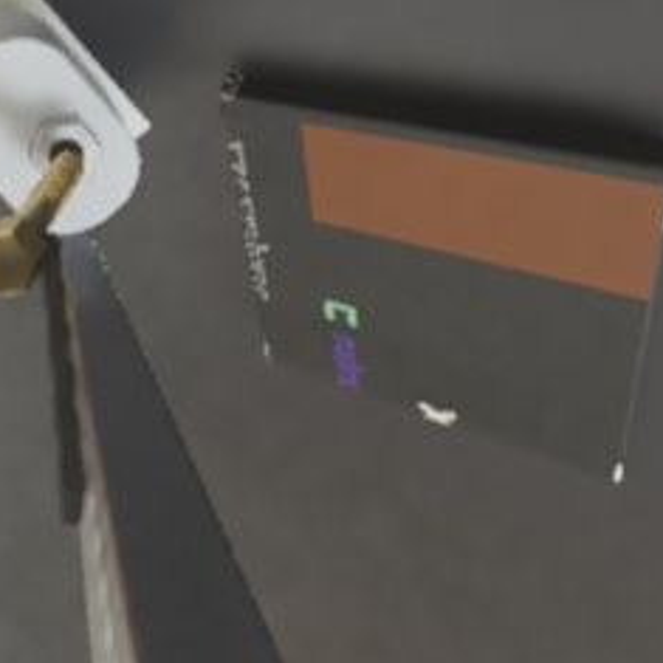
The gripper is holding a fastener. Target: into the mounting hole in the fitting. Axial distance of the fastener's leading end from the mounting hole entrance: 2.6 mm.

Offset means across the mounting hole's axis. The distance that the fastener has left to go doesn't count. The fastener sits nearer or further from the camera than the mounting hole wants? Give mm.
Further, 1 mm.
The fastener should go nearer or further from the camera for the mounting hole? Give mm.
Nearer, 1 mm.
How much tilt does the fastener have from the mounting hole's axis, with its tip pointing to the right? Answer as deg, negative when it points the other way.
19
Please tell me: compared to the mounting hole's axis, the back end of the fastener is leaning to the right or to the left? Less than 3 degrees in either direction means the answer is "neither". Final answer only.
left
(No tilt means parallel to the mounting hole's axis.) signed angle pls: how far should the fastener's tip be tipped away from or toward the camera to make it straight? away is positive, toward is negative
-8°
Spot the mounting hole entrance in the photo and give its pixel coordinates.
(66, 155)
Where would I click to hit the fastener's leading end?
(70, 166)
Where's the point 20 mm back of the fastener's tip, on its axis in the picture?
(42, 206)
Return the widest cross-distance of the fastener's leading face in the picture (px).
31
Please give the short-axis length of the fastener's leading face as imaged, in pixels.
28
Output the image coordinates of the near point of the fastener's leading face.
(67, 151)
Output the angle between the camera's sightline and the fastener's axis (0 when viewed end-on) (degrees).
24
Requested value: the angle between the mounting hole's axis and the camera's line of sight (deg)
22
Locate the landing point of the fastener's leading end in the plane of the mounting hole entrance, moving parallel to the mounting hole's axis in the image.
(69, 160)
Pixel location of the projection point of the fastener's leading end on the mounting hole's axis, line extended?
(68, 161)
